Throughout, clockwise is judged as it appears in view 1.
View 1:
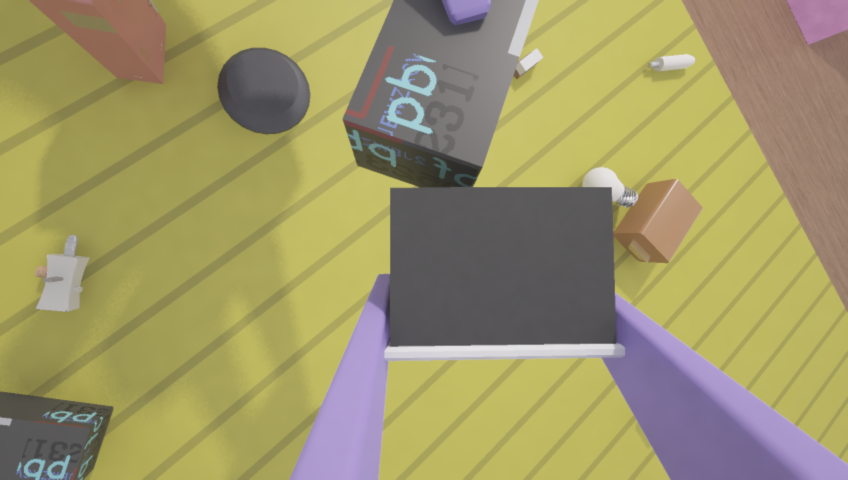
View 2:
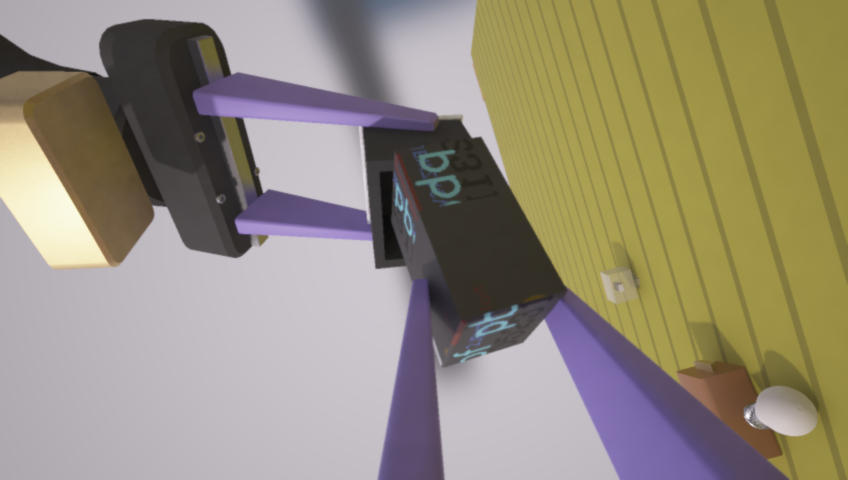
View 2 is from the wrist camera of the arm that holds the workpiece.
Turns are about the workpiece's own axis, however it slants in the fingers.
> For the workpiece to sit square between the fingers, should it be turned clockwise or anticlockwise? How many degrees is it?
6° clockwise

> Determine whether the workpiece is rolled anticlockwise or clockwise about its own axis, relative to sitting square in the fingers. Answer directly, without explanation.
Anticlockwise
